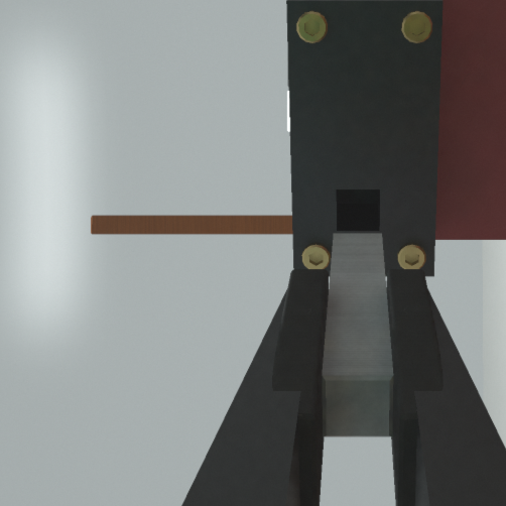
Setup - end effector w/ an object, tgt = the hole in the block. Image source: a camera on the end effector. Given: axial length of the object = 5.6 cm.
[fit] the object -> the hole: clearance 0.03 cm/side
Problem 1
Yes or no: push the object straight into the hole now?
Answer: Yes. It's lined up and straight, so push it straight in.
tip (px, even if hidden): [357, 254]
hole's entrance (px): [358, 210]
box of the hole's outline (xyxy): [336, 189, 380, 230]
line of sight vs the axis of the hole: 18.6°
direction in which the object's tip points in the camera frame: [0.00, -0.32, 0.95]
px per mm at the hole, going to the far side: 4.1
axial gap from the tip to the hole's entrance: 28 mm
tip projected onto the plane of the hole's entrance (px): [357, 210]
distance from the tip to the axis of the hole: 0 mm
